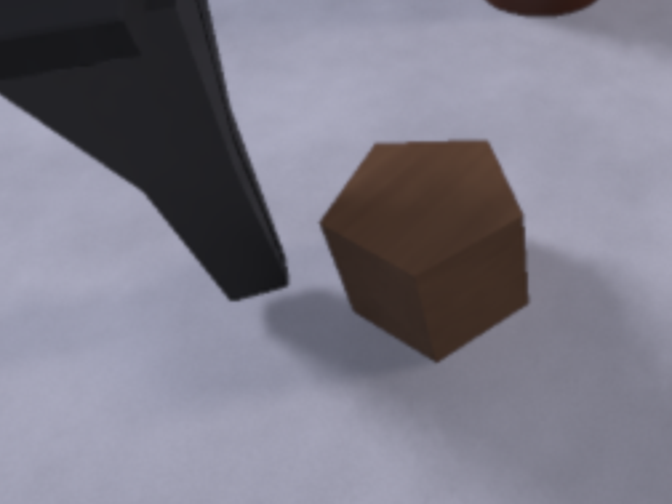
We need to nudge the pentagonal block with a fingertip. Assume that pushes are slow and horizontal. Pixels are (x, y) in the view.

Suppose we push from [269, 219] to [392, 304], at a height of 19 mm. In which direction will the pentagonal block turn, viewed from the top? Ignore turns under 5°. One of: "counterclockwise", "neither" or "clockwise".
counterclockwise
